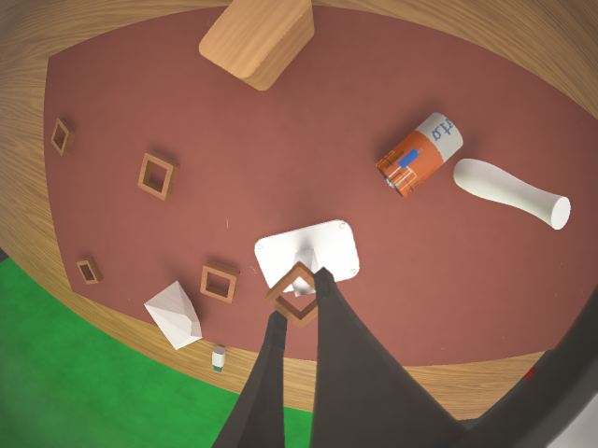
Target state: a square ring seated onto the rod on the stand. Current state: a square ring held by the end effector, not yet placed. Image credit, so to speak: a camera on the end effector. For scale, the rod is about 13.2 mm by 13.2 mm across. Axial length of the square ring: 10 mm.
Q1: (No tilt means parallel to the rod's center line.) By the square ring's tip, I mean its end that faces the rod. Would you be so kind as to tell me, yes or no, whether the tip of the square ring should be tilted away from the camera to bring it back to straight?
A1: No
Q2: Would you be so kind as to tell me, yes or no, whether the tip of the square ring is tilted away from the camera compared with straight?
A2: Yes
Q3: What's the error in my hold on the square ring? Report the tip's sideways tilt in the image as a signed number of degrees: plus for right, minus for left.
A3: -3°
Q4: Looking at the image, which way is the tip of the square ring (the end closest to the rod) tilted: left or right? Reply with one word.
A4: left
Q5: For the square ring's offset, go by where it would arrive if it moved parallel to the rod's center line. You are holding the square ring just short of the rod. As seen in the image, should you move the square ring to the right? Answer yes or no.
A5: Yes
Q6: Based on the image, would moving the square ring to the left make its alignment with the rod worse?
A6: Yes
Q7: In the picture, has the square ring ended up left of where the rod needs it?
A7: Yes
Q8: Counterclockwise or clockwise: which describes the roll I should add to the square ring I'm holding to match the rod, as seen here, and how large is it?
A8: Clockwise, 30°.
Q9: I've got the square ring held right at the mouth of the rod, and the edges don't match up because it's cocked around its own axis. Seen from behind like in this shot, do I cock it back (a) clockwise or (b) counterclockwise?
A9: a
